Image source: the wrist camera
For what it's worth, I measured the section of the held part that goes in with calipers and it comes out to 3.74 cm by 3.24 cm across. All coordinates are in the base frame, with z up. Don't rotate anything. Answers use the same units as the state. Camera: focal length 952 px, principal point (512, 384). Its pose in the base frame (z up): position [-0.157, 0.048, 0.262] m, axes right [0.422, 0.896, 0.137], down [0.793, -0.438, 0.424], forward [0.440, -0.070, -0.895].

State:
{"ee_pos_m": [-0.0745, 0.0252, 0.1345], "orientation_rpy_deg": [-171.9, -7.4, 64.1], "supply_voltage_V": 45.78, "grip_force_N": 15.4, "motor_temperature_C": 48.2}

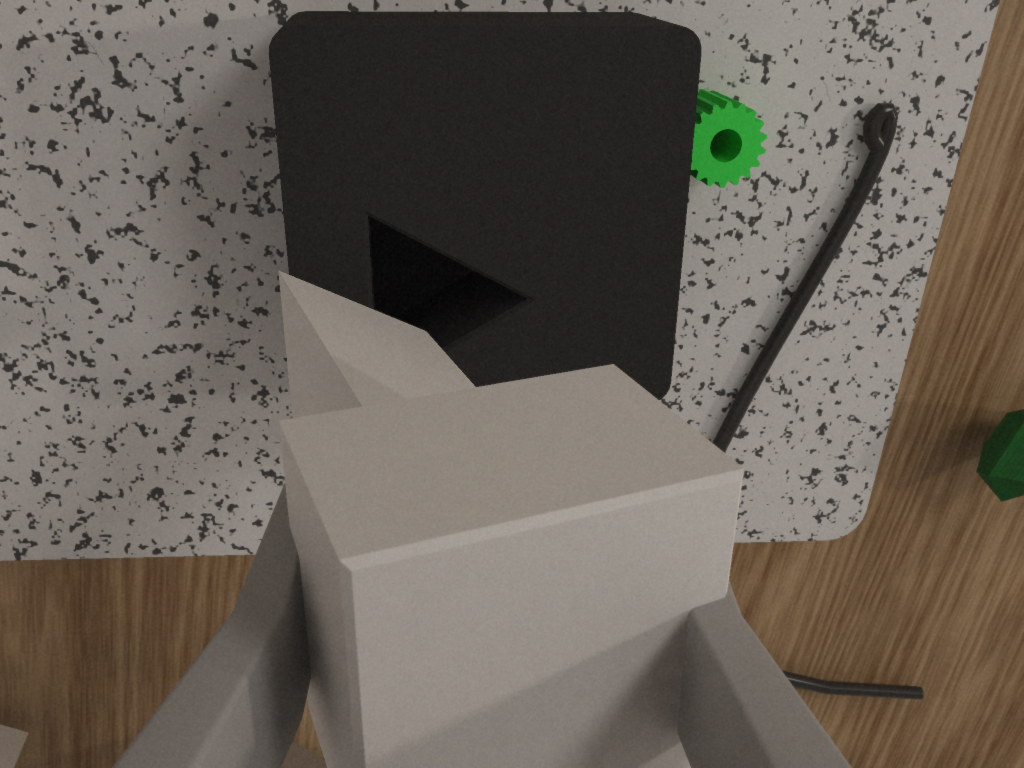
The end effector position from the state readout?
[-0.0745, 0.0252, 0.1345]
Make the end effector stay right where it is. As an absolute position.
[-0.0745, 0.0252, 0.1345]
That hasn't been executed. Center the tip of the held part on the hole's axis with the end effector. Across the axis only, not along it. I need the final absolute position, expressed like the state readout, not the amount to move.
[-0.0668, 0.0453, 0.1345]
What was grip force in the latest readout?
15.4 N
